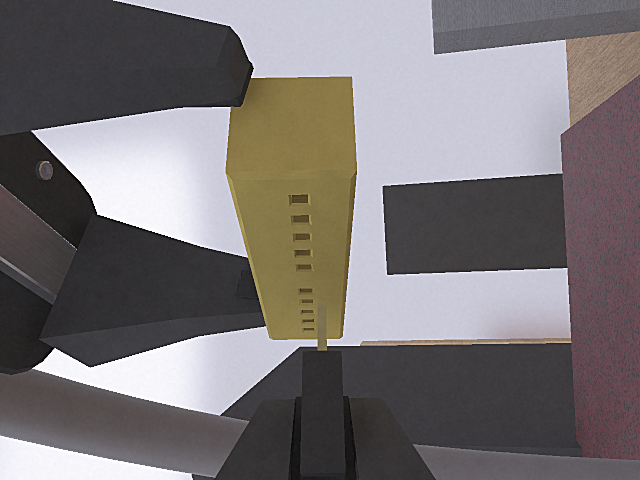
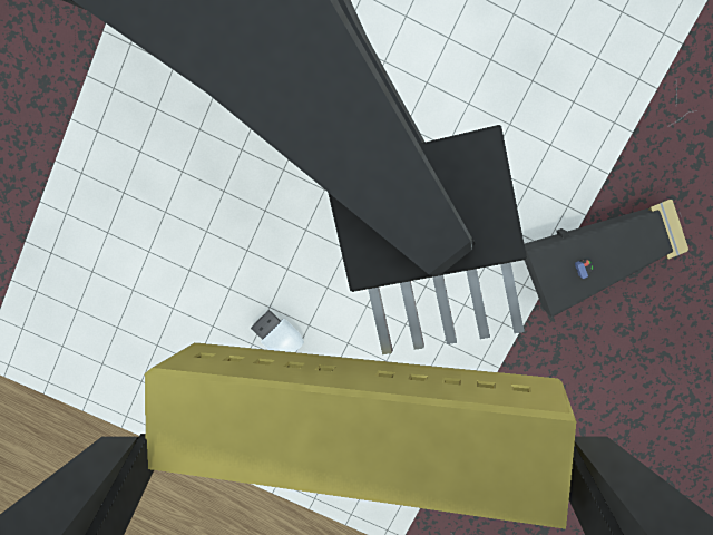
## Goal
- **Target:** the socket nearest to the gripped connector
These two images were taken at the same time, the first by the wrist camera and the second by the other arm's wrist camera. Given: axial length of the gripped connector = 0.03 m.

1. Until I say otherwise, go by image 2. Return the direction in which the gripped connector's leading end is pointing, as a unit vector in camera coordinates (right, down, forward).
[0.22, 0.97, 0.11]

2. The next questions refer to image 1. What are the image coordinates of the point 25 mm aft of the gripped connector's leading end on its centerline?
(323, 473)

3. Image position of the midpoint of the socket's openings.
(307, 312)

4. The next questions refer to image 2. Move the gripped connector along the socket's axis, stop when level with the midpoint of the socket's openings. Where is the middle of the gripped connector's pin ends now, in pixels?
(449, 375)

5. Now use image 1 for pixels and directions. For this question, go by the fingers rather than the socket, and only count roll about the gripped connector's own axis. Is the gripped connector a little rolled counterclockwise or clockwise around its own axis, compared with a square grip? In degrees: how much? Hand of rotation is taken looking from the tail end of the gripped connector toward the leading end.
0°

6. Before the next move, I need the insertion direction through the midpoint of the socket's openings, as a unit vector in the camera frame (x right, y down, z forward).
[-0.01, -0.88, 0.48]

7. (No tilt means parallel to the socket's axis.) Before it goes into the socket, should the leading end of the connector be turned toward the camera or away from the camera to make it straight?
toward

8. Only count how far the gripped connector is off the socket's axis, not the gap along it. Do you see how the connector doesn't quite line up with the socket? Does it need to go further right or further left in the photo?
It needs to go further left.

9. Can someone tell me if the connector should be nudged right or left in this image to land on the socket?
It should be nudged left.

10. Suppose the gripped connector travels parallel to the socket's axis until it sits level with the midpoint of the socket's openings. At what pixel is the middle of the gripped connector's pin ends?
(321, 311)

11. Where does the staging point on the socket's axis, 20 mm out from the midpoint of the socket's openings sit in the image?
(308, 420)

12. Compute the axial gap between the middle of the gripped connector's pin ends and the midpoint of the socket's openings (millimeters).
5.2 mm

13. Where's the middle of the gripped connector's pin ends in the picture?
(322, 337)

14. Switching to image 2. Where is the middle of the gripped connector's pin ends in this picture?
(451, 342)

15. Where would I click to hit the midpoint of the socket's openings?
(451, 381)

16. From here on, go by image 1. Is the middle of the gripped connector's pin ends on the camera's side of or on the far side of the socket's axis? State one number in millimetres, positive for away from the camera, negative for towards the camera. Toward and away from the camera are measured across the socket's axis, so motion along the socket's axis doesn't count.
-0.5

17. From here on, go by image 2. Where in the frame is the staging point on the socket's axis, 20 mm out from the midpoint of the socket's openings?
(460, 249)

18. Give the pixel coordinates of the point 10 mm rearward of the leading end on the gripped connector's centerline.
(438, 279)

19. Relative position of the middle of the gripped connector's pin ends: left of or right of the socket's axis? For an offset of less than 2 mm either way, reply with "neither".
neither
